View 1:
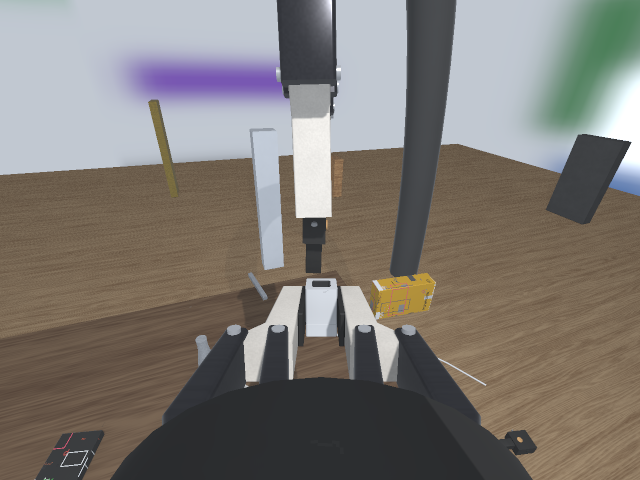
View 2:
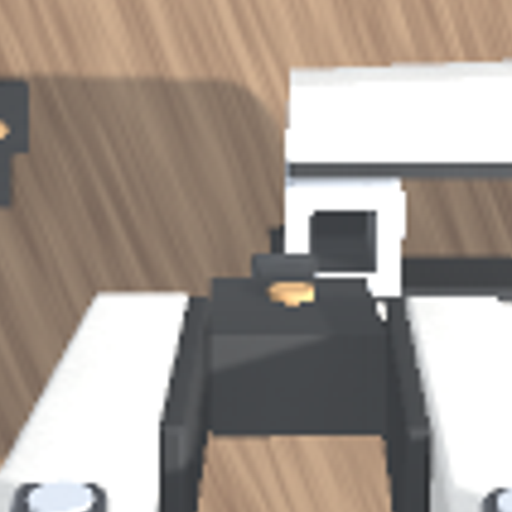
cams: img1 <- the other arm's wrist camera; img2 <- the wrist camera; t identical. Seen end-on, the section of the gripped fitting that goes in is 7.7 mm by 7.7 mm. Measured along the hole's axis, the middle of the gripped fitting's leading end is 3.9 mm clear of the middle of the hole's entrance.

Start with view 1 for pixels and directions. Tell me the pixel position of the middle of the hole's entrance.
[321, 283]

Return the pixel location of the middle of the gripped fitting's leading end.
[313, 270]

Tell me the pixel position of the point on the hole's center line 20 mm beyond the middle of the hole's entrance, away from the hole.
[321, 243]

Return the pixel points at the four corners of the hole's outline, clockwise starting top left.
[313, 280], [329, 280], [330, 286], [312, 286]

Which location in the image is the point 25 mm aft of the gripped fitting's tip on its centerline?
[314, 221]

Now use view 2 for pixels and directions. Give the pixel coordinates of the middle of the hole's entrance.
[344, 242]

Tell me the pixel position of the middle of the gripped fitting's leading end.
[281, 281]

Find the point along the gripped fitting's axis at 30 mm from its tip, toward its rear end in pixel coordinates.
[294, 362]

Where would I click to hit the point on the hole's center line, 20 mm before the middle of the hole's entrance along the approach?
[354, 292]

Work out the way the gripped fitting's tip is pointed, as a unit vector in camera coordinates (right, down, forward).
[-0.04, -0.11, 0.99]

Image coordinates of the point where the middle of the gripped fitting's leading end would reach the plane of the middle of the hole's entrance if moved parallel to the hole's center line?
[281, 272]

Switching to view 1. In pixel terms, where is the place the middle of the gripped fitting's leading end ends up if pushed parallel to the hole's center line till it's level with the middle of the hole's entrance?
[313, 277]

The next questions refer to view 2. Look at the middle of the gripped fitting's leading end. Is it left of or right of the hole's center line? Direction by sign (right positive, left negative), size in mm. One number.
-8.5

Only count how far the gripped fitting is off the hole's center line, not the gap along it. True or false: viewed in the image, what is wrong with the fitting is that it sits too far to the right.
False

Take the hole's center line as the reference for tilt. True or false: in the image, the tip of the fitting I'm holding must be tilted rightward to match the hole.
True

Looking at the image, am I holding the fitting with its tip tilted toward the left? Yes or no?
Yes

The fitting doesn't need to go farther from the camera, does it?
No, it doesn't.

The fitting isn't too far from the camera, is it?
Yes, it is.

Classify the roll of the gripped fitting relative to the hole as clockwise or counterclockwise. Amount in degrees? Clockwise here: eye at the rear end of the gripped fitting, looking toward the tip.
0 degrees

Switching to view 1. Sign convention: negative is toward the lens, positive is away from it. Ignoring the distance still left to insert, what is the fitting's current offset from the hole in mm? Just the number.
8.1
